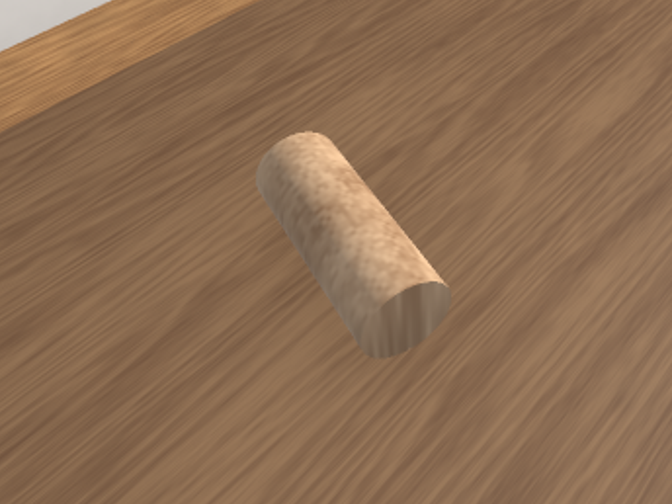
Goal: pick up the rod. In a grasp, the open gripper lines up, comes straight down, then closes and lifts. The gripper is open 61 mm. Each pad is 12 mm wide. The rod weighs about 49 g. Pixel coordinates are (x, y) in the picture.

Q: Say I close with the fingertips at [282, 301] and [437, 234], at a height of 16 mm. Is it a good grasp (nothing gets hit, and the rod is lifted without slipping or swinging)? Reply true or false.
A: true
